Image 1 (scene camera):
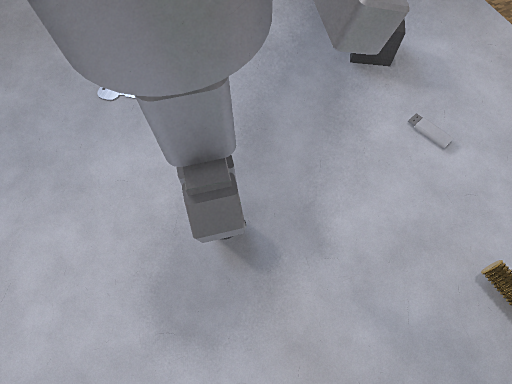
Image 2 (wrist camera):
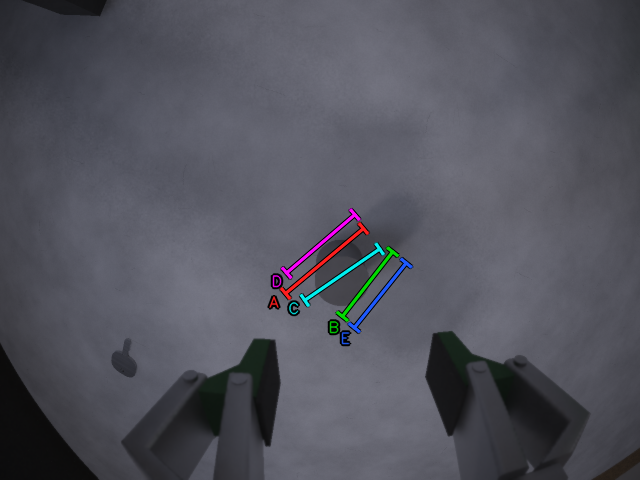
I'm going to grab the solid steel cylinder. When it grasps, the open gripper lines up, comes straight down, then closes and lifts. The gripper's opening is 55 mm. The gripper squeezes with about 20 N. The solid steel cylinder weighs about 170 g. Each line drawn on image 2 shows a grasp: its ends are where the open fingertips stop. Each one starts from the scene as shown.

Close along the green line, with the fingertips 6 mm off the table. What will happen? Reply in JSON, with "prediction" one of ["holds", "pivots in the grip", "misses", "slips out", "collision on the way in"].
{"prediction": "slips out"}

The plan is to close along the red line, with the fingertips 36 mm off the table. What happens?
The fingers miss it, and close on air.

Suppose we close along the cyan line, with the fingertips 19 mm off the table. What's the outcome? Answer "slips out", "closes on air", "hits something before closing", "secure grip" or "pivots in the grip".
secure grip
